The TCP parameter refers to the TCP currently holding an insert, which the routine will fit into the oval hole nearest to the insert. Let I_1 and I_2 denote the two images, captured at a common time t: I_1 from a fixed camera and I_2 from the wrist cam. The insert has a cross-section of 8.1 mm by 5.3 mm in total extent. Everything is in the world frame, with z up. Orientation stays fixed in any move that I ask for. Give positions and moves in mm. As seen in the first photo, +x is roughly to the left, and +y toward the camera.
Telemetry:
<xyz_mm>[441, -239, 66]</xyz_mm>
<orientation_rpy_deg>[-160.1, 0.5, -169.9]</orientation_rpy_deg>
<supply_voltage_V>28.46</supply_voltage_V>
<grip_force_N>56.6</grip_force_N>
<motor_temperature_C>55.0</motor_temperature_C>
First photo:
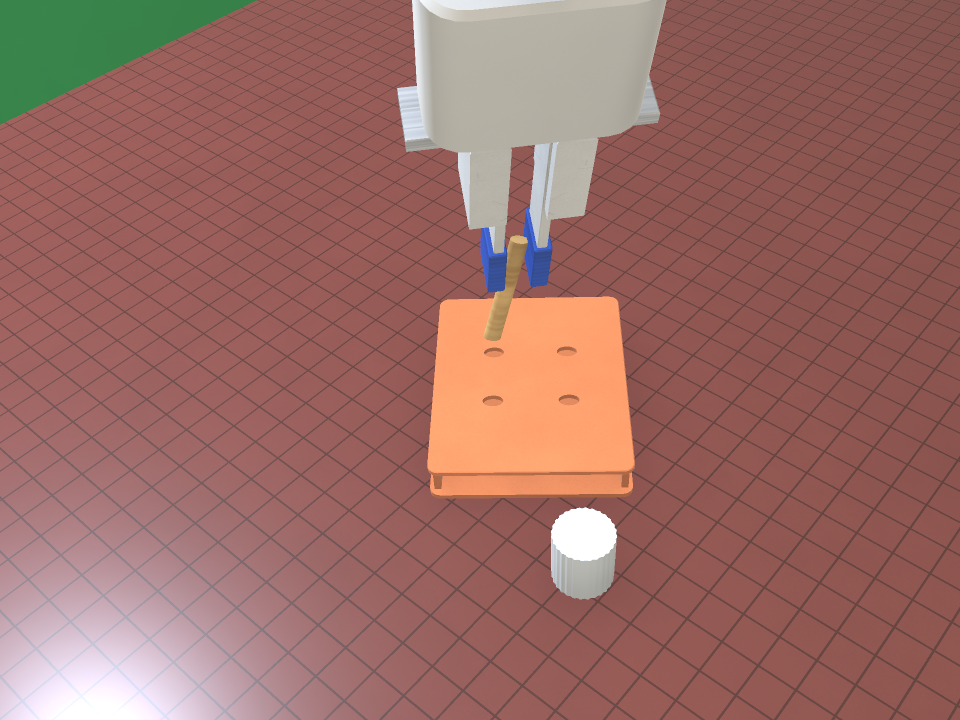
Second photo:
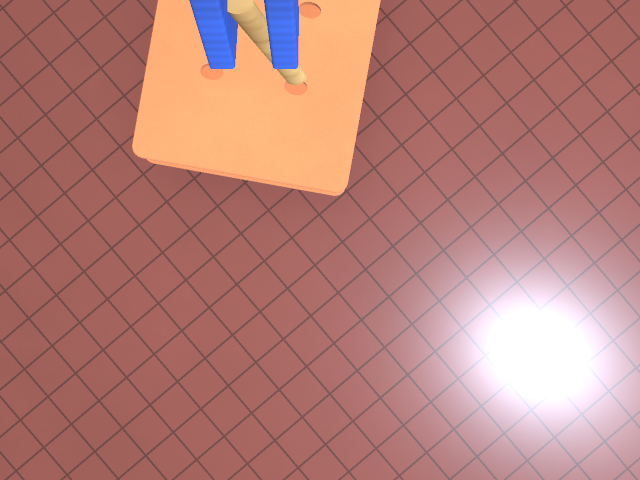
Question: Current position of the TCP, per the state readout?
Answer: [441, -239, 66]

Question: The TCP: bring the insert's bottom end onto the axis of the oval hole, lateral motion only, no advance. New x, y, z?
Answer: [441, -239, 66]

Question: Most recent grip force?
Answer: 56.6 N
